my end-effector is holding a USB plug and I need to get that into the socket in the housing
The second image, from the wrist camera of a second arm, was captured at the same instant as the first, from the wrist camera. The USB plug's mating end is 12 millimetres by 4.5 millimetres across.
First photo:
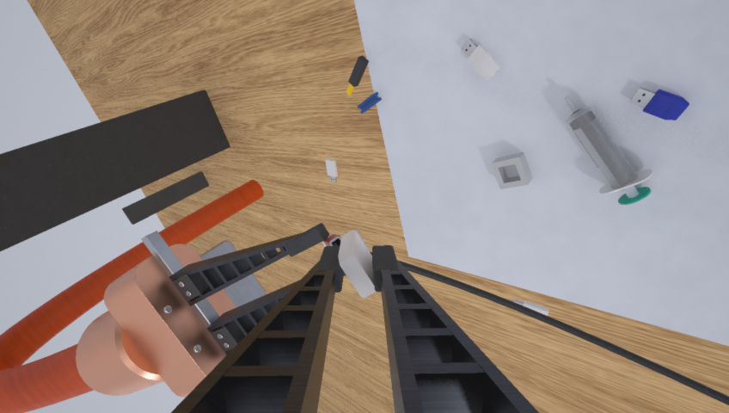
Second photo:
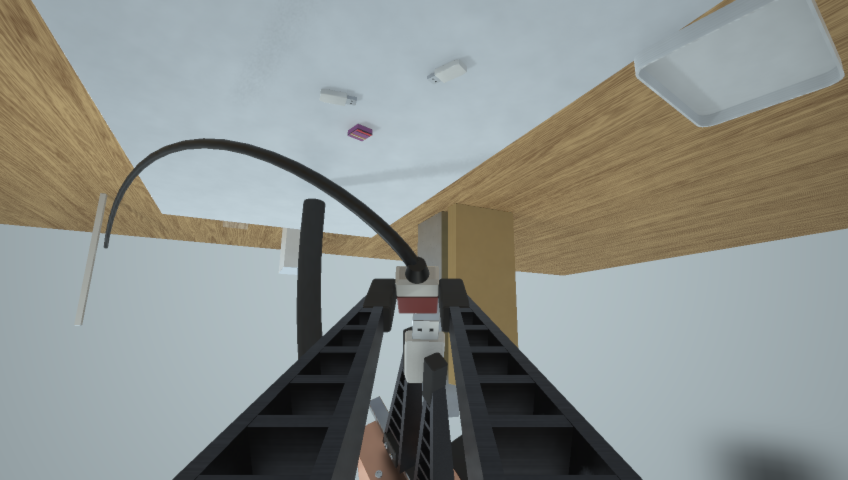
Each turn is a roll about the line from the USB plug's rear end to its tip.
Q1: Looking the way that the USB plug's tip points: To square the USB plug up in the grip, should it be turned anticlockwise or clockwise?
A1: clockwise
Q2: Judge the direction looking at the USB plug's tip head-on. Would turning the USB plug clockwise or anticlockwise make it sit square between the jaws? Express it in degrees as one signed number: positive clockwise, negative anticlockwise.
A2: -31
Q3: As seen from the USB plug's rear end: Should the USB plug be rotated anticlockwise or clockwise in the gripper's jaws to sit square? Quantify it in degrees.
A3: 31° clockwise
